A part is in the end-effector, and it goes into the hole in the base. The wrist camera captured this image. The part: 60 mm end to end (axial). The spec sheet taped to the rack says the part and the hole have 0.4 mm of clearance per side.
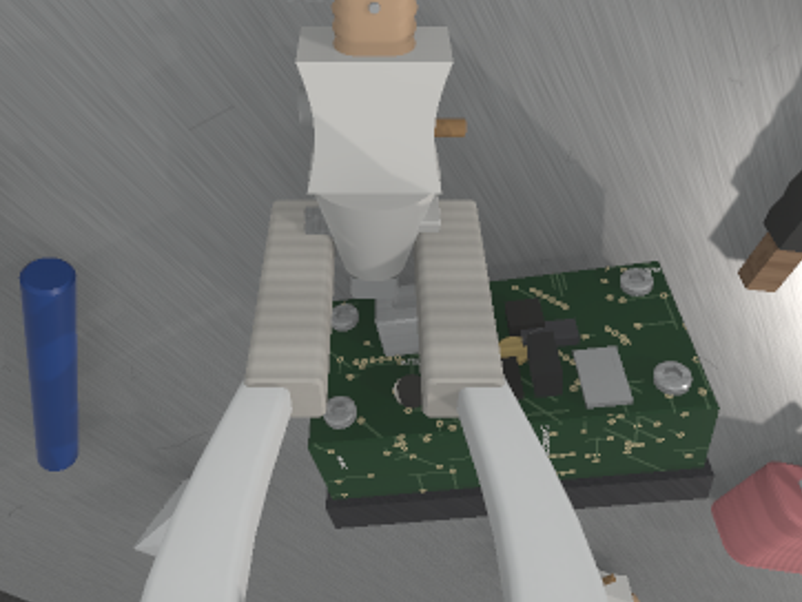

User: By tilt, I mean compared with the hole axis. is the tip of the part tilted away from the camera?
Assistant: yes
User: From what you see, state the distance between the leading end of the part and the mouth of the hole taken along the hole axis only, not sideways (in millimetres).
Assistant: 0.9
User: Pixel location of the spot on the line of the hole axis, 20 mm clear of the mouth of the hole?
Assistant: (397, 215)
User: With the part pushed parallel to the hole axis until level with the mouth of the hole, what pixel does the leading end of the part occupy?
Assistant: (375, 297)
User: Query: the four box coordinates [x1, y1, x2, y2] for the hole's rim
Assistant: [391, 292, 441, 309]
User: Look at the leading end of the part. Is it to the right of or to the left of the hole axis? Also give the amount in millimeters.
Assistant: 6.9 mm left
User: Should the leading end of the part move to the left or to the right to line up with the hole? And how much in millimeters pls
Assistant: 6.9 mm right
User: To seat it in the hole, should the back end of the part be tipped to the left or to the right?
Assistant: left
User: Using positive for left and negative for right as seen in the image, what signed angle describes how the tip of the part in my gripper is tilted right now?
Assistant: 10°
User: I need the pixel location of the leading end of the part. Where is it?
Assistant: (374, 294)
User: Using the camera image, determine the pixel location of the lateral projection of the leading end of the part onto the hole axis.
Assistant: (415, 297)
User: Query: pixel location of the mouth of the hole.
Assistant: (416, 300)
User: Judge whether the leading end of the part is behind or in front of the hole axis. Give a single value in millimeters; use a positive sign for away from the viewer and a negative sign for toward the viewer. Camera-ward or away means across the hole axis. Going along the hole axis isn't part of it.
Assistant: 3.0
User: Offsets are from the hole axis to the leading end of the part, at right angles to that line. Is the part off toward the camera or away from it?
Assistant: away
